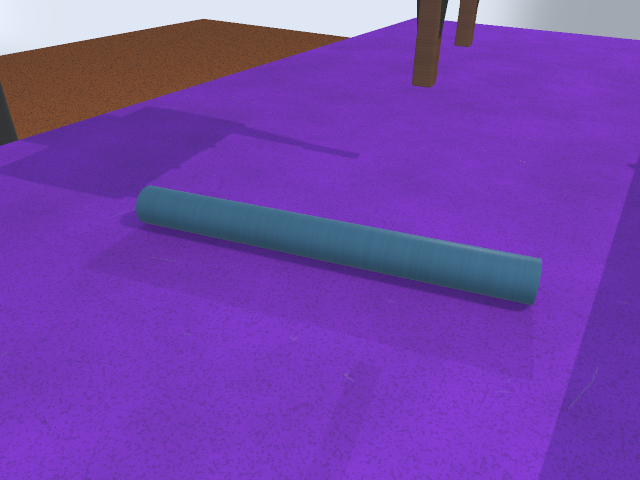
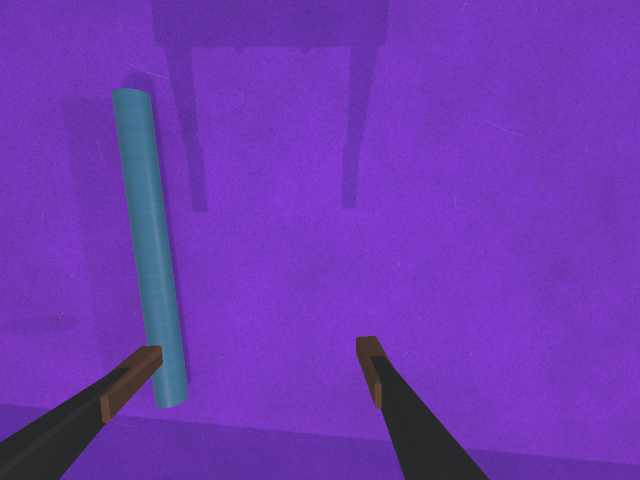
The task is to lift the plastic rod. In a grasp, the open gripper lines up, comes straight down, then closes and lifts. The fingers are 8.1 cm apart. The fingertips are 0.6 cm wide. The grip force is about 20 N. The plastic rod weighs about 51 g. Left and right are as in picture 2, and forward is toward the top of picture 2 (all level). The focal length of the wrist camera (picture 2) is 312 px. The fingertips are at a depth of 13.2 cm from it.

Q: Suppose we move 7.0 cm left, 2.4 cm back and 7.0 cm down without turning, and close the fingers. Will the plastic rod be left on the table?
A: No
